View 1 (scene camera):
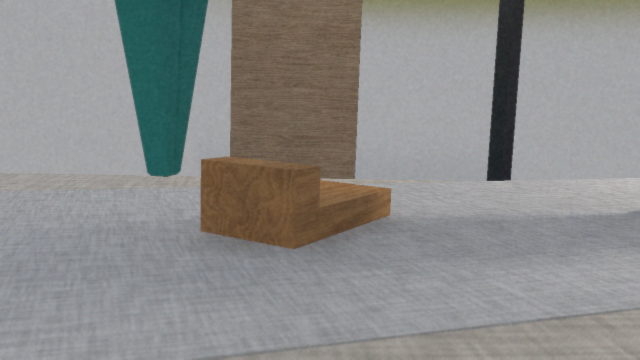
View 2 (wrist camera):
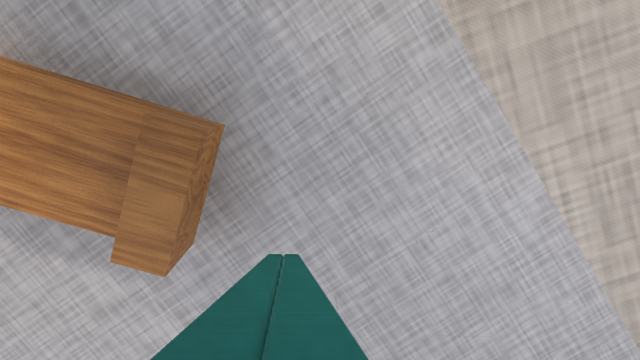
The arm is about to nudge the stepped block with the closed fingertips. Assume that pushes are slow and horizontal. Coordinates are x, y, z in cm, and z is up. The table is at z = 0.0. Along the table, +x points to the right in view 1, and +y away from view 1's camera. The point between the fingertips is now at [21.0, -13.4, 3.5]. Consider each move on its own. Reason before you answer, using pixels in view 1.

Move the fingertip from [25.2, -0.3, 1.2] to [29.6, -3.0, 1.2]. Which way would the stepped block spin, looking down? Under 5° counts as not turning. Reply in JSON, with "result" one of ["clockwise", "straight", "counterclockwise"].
Center of mass: [295, 203]
Path: [278, 185] to [346, 193]
Looking along the push, its line passes 4.7 cm left of the center of mass.
Pushing on the left turns it clockwise.
Answer: {"result": "clockwise"}

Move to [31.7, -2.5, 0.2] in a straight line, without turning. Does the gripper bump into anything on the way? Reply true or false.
Path of the gripper's tip: [164, 174] to [379, 209]
Height above the table: 3.5 cm to 0.2 cm
After 3.6 cm, a finger hits the stepped block at [242, 164].
Answer: true

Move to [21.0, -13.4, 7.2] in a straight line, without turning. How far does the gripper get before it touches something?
Path of the gripper's tip: [164, 174] to [163, 90]
Height above the table: 3.5 cm to 7.2 cm
Nothing is in the way.
Answer: All the way
